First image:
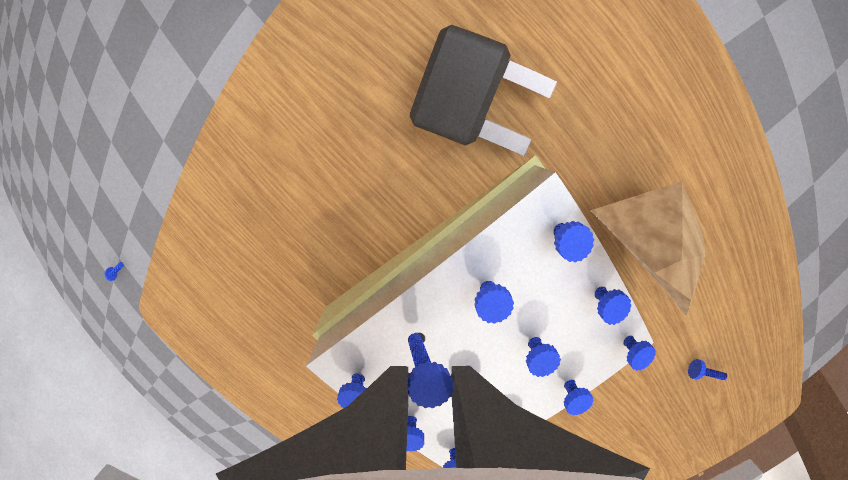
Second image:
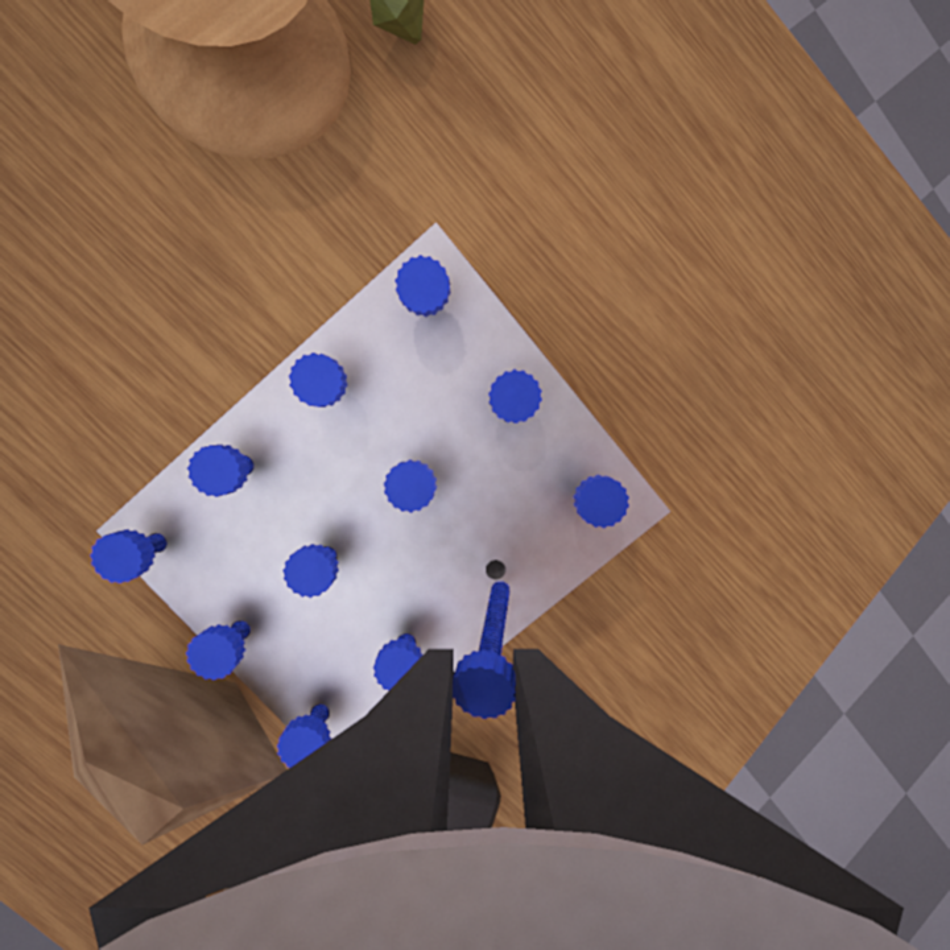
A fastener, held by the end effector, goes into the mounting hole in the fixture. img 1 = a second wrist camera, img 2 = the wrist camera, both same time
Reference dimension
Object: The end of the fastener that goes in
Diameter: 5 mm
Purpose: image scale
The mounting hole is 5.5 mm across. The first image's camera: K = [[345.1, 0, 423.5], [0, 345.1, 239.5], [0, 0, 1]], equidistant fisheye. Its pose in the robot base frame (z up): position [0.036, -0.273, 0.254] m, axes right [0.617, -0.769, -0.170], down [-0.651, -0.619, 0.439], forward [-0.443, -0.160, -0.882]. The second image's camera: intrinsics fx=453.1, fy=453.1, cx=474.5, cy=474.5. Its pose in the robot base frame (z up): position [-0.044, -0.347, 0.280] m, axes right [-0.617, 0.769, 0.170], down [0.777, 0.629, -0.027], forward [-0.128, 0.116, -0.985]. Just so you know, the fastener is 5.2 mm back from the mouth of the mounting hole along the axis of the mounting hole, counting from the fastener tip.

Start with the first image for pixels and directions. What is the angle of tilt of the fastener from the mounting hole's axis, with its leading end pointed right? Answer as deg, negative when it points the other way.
-8.2
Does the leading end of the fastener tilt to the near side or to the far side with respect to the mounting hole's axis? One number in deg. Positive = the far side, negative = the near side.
12.3
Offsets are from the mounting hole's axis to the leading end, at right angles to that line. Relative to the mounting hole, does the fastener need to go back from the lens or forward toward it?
Back from the lens, 3 mm.
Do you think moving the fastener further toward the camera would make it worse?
Yes
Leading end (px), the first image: (414, 339)
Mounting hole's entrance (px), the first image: (418, 338)
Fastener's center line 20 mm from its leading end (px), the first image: (423, 364)
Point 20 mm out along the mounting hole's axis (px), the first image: (417, 373)
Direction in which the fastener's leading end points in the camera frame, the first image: [-0.15, -0.10, 0.98]
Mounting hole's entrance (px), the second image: (495, 569)
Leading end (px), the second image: (500, 588)
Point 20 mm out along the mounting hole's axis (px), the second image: (499, 599)
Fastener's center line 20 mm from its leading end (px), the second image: (491, 641)
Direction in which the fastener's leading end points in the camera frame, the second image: [0.15, -0.32, 0.94]
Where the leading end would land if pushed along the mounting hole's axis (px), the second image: (499, 581)
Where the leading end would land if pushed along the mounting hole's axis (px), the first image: (414, 331)
